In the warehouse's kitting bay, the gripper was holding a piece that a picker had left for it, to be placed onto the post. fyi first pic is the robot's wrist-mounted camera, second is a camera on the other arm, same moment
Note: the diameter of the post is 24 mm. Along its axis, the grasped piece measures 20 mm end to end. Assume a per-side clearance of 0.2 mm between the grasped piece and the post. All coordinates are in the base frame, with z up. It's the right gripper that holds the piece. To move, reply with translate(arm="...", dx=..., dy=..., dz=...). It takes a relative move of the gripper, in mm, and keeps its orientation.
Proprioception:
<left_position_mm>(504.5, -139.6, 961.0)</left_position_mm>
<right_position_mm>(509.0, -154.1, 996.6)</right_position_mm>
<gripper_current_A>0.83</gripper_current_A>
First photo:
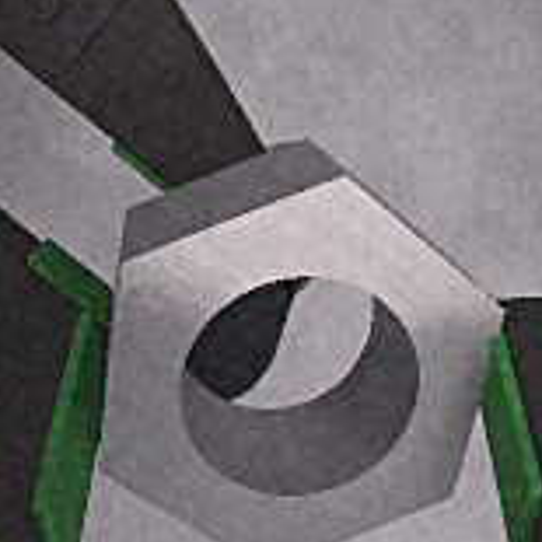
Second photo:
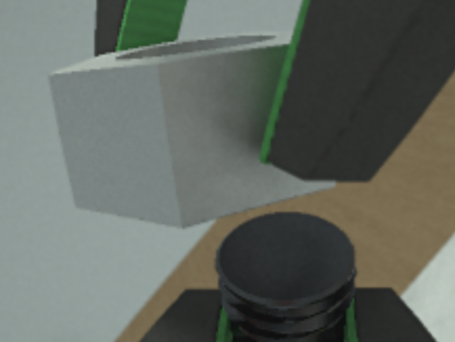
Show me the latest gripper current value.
0.83 A
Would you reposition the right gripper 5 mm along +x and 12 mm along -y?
translate(arm="right", dx=5.0, dy=-12.0, dz=0.0)
